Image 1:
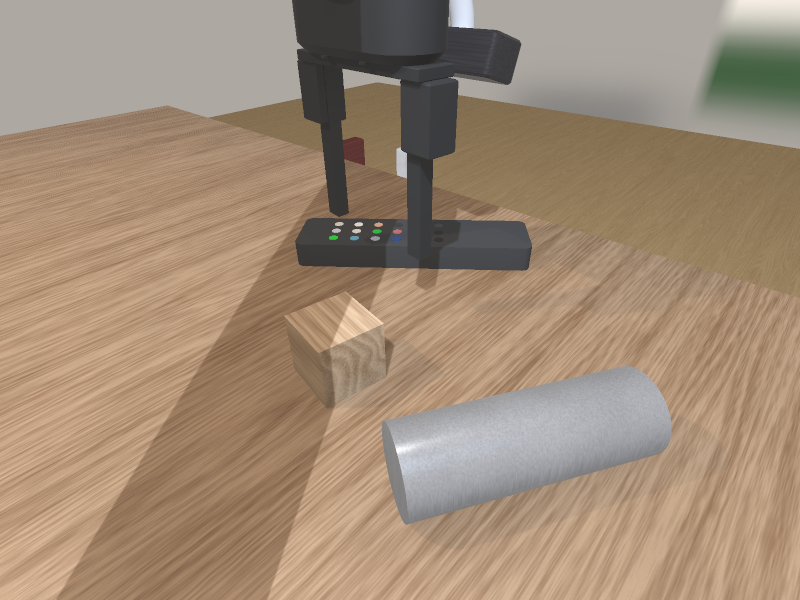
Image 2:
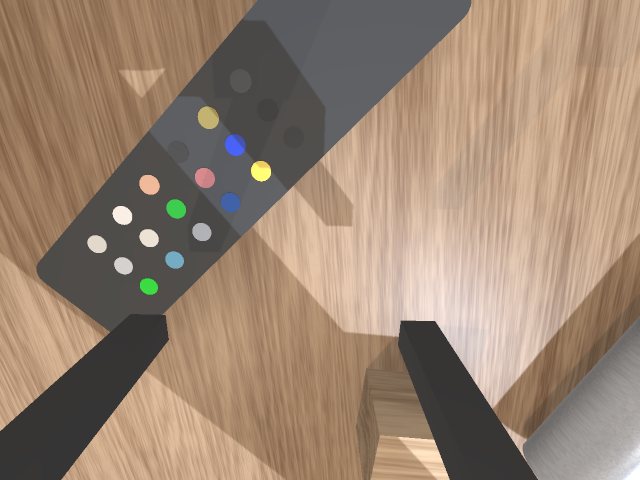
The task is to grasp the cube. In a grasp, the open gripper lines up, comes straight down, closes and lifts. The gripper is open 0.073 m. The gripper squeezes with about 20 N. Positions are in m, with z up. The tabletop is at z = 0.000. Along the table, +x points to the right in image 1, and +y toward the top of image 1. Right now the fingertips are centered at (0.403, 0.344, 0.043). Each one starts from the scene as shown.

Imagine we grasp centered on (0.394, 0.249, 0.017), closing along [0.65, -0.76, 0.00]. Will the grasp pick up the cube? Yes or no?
Yes

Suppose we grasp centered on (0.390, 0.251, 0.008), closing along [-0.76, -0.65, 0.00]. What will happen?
It's held firmly, and lifts cleanly.

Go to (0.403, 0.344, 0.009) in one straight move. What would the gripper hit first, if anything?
The remote

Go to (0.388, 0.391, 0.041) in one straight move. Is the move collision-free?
Yes

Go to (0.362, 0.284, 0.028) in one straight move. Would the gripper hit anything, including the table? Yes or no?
Yes

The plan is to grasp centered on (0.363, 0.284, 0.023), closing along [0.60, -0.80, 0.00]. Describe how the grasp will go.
A finger hits the cube on the way in.

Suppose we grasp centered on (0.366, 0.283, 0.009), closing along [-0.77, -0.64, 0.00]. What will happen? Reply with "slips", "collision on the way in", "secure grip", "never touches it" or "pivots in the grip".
never touches it

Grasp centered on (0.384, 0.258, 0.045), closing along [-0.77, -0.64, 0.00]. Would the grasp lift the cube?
No

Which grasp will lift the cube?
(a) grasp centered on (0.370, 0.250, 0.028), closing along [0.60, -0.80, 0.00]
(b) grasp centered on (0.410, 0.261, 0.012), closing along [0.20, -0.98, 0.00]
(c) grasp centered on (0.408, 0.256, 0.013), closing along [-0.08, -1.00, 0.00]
(a)

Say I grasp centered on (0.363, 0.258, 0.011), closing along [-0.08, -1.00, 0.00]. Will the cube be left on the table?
Yes

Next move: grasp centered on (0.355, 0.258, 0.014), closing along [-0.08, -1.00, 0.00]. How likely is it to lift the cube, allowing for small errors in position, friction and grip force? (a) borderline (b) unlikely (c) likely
b

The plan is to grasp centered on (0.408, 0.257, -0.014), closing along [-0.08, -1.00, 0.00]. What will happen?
A finger hits the table on the way in.
